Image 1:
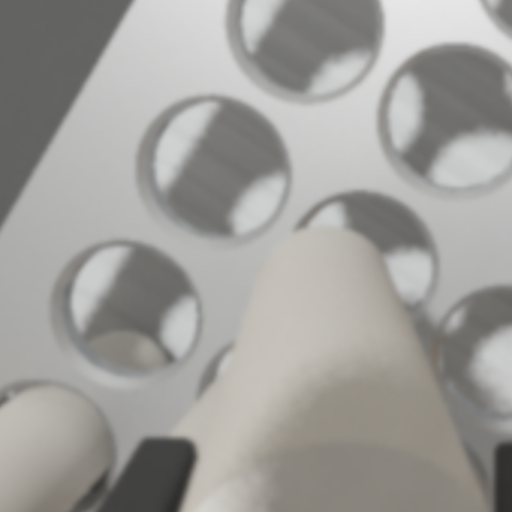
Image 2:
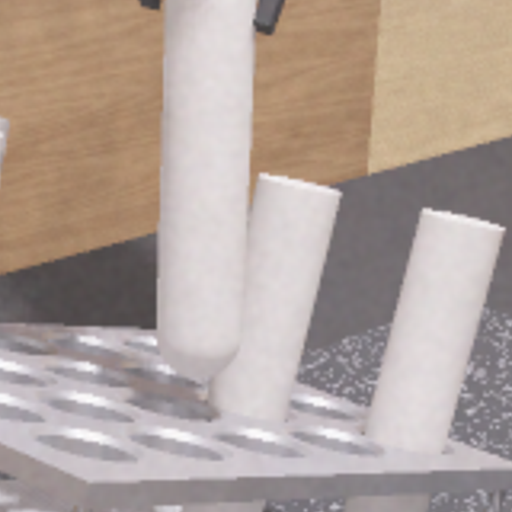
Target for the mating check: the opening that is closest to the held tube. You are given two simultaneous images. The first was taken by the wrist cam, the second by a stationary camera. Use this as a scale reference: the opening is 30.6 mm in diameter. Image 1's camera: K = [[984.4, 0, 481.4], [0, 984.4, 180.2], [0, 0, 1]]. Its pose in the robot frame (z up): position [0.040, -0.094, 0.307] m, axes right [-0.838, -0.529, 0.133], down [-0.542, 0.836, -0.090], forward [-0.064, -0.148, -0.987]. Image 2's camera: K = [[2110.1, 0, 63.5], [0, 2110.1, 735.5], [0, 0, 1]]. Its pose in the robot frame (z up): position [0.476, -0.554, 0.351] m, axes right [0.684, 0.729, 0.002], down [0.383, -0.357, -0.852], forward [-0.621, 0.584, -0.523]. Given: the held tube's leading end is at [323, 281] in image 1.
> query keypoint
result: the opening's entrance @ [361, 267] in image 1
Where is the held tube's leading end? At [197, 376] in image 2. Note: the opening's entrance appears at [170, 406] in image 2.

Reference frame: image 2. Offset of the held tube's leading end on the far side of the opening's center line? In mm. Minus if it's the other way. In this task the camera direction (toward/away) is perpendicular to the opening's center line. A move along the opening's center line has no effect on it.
-0.4

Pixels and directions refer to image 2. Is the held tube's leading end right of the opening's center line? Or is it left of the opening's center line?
Right

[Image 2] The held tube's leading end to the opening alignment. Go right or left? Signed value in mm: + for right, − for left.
-6.5

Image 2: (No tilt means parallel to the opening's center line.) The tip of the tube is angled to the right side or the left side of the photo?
It is angled to the right side.

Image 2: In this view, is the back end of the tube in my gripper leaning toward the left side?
Yes

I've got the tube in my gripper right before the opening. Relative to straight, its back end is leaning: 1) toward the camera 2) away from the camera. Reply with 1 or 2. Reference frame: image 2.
1

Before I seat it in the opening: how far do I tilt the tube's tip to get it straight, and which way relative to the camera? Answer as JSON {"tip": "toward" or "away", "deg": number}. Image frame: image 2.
{"tip": "toward", "deg": 2}
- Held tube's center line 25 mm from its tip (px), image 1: [325, 307]
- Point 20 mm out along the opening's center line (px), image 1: [348, 290]
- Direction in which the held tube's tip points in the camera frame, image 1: [-0.17, -0.09, 0.98]
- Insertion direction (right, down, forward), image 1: [0.02, -0.14, 0.99]
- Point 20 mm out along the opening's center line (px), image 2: [183, 344]
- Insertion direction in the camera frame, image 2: [-0.20, 0.92, 0.34]
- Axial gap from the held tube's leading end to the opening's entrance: 11.1 mm
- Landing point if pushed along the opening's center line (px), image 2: [189, 410]
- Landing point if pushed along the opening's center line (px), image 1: [332, 269]

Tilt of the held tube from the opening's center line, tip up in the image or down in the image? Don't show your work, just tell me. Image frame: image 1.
Down

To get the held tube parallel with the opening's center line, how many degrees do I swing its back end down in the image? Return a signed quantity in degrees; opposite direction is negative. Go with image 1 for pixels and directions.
3
